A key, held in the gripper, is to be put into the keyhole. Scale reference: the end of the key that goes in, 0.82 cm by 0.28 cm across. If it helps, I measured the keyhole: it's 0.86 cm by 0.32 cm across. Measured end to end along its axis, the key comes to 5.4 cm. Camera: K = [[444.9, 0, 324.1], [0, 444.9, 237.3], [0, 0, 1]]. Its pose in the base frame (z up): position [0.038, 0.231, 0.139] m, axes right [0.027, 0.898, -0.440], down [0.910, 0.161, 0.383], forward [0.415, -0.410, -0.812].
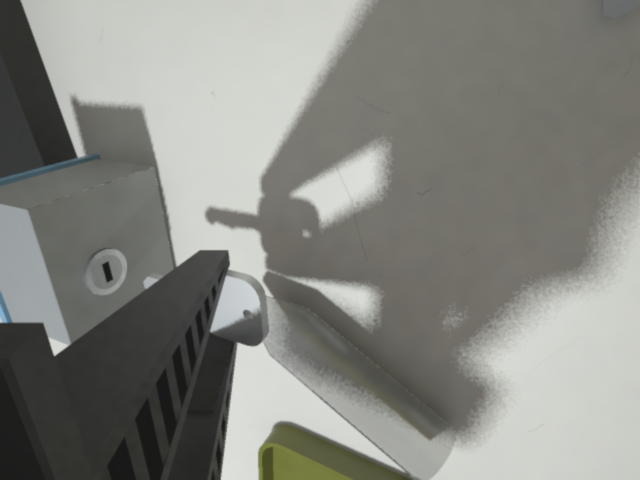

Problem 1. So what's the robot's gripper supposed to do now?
It's lined up and straight, so guide it straight in.
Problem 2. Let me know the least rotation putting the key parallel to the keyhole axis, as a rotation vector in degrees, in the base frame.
[0, 0, 0]
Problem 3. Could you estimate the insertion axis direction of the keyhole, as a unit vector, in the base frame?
[0.00, -1.00, 0.00]
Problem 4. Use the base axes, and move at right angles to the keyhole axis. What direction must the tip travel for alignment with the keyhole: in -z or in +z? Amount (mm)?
0.0 mm
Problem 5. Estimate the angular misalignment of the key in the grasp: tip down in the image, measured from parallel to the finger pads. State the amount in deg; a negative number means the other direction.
1.6
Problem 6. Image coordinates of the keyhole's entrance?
(107, 272)
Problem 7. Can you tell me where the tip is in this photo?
(146, 282)
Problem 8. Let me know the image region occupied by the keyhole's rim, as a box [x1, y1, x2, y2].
[101, 260, 113, 283]
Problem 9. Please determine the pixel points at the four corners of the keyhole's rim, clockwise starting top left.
(101, 264), (108, 260), (113, 279), (106, 283)
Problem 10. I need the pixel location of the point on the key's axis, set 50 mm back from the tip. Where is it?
(255, 313)
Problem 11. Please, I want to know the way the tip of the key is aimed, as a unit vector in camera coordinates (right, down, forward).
[-0.90, -0.16, 0.41]
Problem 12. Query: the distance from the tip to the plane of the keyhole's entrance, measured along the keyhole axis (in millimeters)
21.5 mm
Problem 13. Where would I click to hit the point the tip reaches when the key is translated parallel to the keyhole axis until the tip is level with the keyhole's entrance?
(107, 272)
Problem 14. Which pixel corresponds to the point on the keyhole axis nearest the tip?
(146, 282)
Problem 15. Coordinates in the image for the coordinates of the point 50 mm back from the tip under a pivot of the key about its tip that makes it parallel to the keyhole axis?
(255, 312)
